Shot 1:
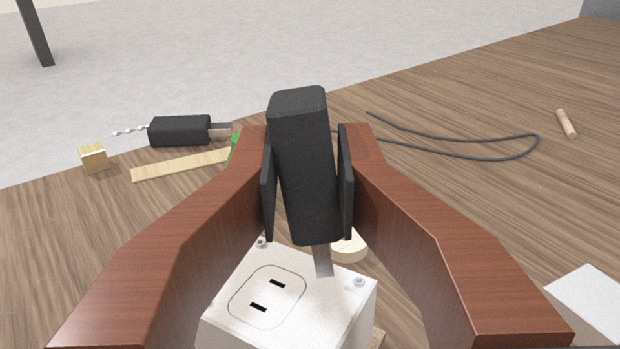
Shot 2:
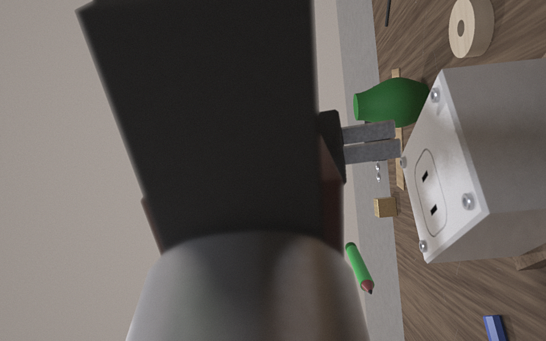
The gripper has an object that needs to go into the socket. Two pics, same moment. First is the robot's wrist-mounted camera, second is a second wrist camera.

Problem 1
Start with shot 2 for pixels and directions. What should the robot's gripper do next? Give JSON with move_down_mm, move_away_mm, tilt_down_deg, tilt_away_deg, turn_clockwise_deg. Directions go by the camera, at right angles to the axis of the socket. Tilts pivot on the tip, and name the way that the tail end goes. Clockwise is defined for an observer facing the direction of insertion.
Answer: {"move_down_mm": 19.6, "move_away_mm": 9.7, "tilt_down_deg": -2, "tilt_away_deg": -10, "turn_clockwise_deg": 30}
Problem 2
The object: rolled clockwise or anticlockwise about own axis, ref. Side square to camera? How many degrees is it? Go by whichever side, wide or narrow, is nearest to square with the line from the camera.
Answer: clockwise, 31°
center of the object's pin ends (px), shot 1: (325, 265)
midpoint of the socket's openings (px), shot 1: (268, 294)
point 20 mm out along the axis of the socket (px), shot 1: (263, 256)
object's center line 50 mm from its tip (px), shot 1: (303, 139)
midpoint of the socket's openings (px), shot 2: (429, 192)
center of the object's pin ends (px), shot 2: (398, 137)
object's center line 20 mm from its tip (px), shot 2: (336, 146)
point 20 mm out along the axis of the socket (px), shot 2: (371, 198)
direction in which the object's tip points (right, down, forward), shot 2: [0.97, -0.13, -0.23]
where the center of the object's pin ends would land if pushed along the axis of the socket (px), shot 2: (433, 134)
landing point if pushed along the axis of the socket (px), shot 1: (325, 286)
